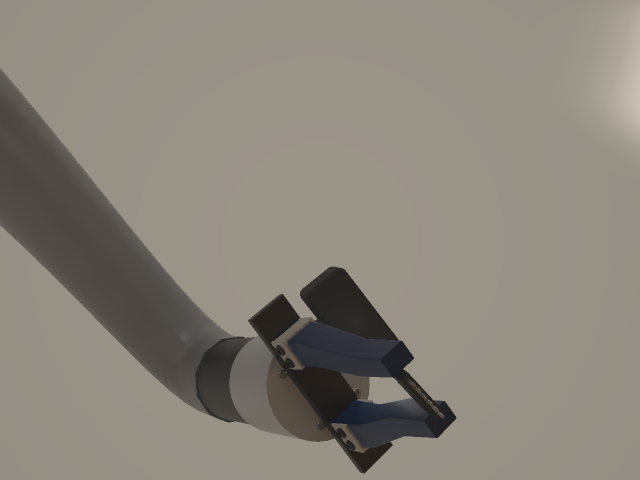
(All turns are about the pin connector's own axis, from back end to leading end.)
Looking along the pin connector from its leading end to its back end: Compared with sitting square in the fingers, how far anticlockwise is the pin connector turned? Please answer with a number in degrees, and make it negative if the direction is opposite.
+7
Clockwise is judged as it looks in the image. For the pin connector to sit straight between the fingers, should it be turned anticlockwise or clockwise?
Clockwise
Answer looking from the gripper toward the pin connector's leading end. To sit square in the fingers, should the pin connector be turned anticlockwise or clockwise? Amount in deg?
Anticlockwise, 7°
